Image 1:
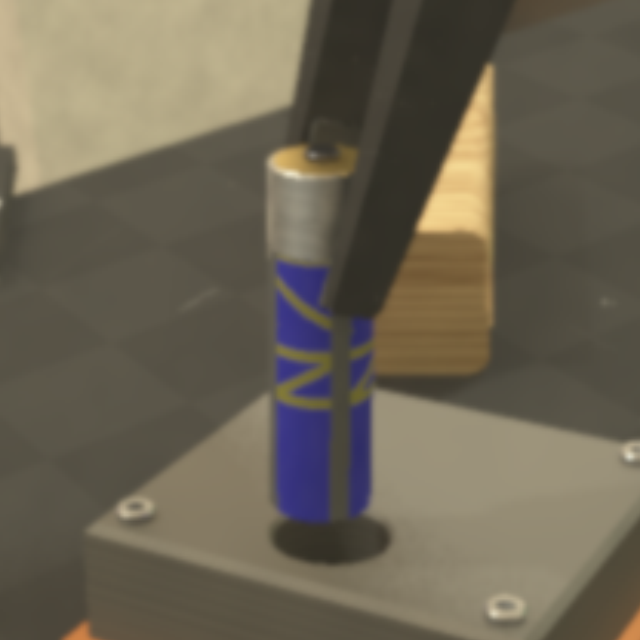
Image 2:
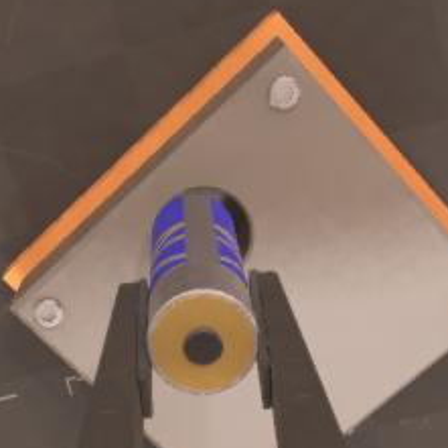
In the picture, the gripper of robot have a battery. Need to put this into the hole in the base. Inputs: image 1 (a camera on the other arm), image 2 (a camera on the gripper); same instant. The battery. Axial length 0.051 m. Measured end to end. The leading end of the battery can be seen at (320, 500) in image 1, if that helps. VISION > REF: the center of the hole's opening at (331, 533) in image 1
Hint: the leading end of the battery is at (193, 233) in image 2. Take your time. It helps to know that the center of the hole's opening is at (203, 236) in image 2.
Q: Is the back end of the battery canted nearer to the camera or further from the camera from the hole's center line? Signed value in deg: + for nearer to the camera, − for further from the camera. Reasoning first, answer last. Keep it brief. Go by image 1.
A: Tip at (320, 500)
50 mm back along its center line: (322, 159)
If it were straight, that would be at (321, 160)
The difference has a component of 1.9 px further from the camera
At about 2.33 px/mm, that's 1.9 / 2.33 = 0.8 mm
Its back end leans asin(0.8 / 50) = 1° that way, so its tip points nearer to the camera
=> -1

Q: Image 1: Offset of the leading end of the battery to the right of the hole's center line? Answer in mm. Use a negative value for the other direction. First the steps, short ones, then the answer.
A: Tip at (320, 500), hole at (331, 533)
Gap along the axis ≈ 6.6 mm
Pushed straight in, it lands at (320, 542)
Its miss has a component of 11.3 px to the left
Scale that way ≈ 7.04 px/mm
Offset = 11.3 / 7.04 = 1.6 mm
=> -1.6

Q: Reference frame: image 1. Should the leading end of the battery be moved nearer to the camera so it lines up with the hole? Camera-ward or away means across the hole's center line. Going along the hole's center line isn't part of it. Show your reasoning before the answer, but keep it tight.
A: Image 1: tip at (320, 500), hole at (331, 533)
Image 2: tip at (193, 233), hole at (203, 236)
Let g be the gap along the axis, d the offset away from image 1's camera, and s the offset to the right in image 1
s ≈ -1.6 mm
In image 1 it looks 4.5 mm out along the axis: 0.88 g + 0.48 d = 4.5
In image 2 it looks -1.8 mm across the axis (right is positive): 0.92 d - 0.4 s = -1.8
Solving: g = 6.6 mm, d = -2.7 mm
=> no

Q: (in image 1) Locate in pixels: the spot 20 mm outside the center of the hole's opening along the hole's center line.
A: (332, 406)

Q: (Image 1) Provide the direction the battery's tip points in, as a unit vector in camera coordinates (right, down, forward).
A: [0.01, 0.94, 0.35]

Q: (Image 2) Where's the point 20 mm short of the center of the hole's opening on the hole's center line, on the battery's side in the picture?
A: (206, 270)

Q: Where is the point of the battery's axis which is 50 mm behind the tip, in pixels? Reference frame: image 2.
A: (203, 344)

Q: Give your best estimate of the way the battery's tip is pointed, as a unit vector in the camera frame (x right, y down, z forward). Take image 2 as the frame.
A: [-0.02, -0.37, 0.93]

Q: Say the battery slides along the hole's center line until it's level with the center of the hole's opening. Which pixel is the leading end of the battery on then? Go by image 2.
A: (192, 223)

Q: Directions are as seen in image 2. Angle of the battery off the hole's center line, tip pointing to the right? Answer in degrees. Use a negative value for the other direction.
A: -1

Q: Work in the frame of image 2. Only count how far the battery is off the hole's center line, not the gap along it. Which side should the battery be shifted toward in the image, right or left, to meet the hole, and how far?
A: Right, 1.9 mm

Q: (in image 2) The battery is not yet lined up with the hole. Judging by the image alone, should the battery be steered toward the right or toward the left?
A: Toward the right
